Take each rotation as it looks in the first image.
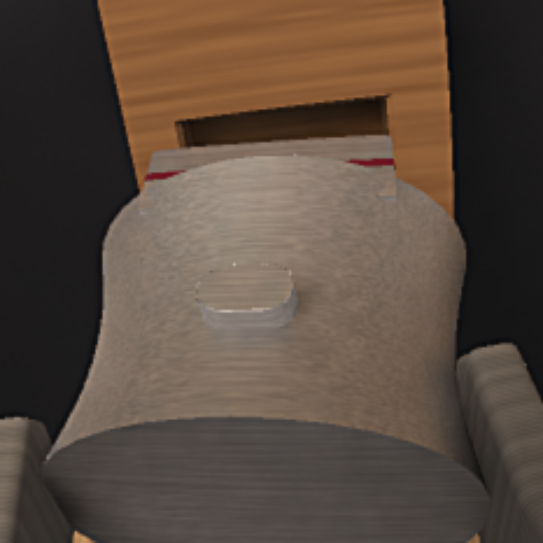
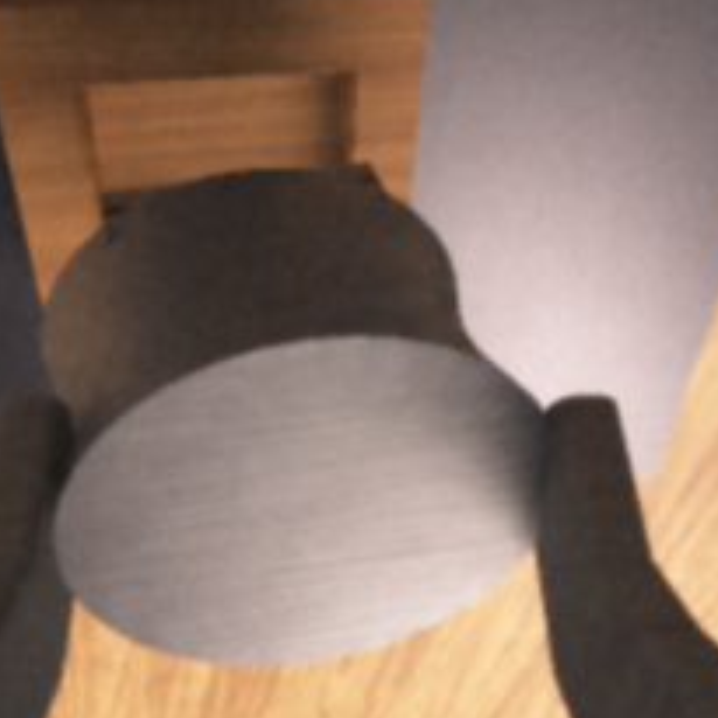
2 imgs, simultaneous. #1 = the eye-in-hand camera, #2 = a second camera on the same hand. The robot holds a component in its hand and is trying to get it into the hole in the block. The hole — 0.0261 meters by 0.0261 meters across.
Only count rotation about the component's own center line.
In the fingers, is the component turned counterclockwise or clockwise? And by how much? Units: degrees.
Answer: counterclockwise, 2°

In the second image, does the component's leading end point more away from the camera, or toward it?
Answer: away
